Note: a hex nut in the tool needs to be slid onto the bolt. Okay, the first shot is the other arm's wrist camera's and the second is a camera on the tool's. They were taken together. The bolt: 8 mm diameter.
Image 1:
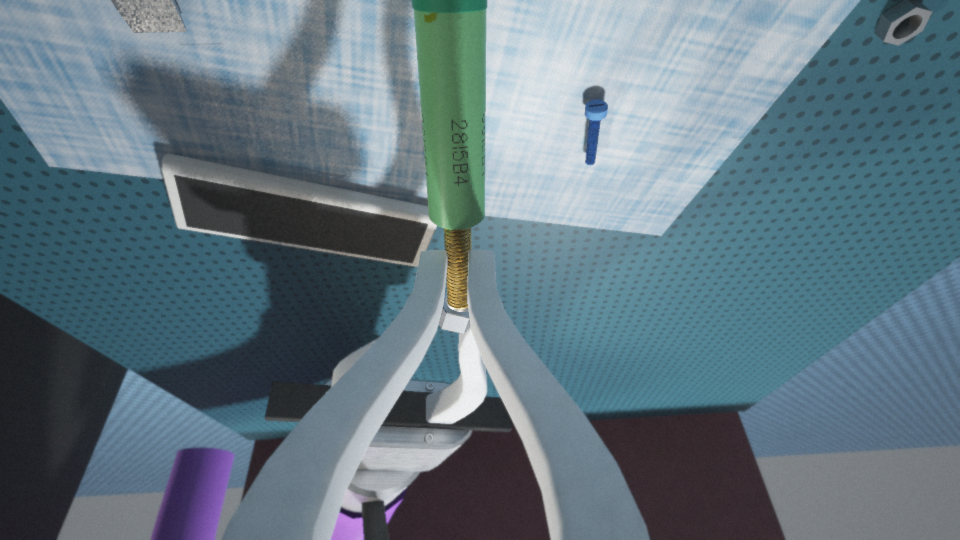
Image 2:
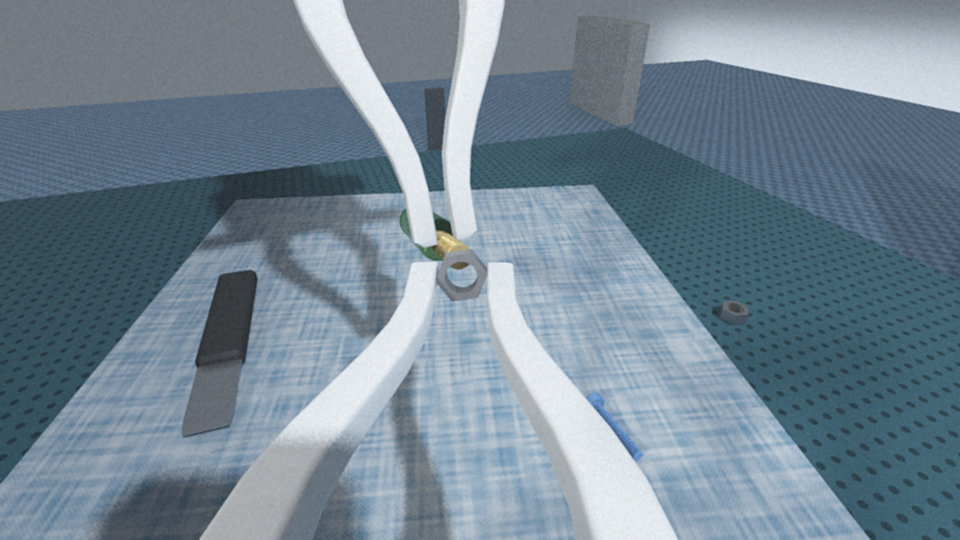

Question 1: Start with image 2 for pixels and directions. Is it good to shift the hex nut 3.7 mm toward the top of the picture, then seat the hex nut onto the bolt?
Not yet. Tilt the hex nut's rear end 17° right, pivoting on its leading end. Then make that move, and guide it straight on.
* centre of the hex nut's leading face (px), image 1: (458, 303)
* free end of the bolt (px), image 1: (459, 301)
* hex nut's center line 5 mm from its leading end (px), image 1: (454, 314)
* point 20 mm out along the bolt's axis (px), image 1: (461, 346)
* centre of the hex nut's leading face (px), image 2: (462, 271)
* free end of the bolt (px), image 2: (459, 257)
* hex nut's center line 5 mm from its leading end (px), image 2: (461, 276)
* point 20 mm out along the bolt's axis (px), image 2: (478, 272)
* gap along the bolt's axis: 3.6 mm
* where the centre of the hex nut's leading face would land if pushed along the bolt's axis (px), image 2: (459, 269)
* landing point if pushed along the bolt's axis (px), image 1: (458, 294)
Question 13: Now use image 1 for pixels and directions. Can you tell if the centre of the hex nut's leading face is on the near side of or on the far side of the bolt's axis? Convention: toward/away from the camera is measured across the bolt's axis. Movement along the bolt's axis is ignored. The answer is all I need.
far side
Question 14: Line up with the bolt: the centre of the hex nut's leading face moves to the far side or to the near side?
near side
